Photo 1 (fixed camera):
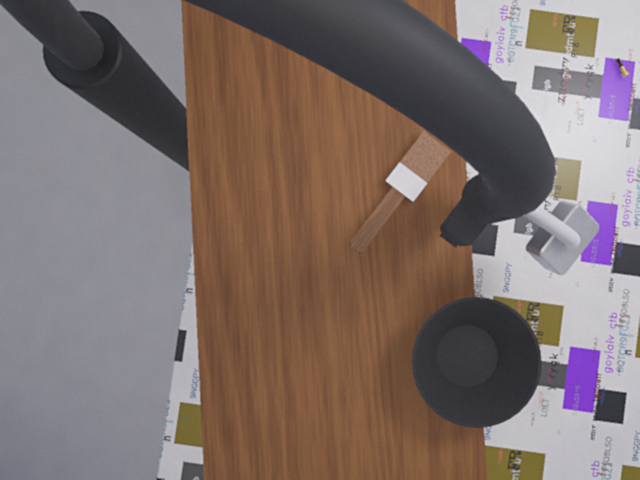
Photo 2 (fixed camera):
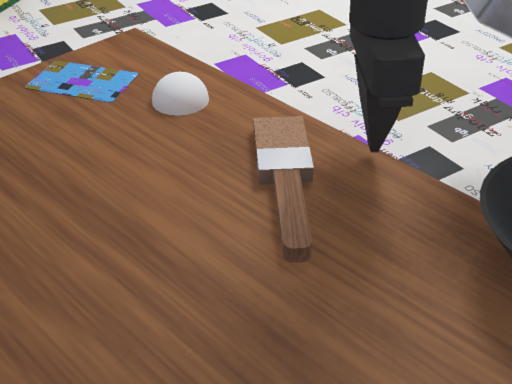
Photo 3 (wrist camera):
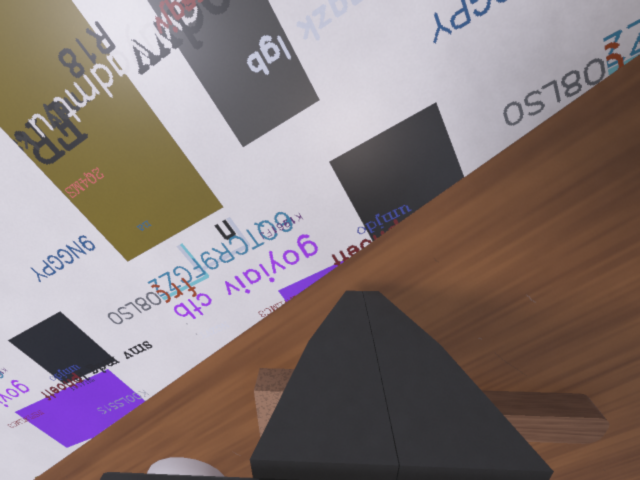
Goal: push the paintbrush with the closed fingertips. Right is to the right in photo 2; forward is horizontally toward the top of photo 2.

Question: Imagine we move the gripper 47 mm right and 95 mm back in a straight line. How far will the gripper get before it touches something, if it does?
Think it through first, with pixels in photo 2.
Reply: Path of the gripper's tip: [372, 149] to [465, 231]
Height above the table: 8 mm to 8 mm
After 89 mm, a finger hits the bowl at [482, 188].
Answer: About 89 mm
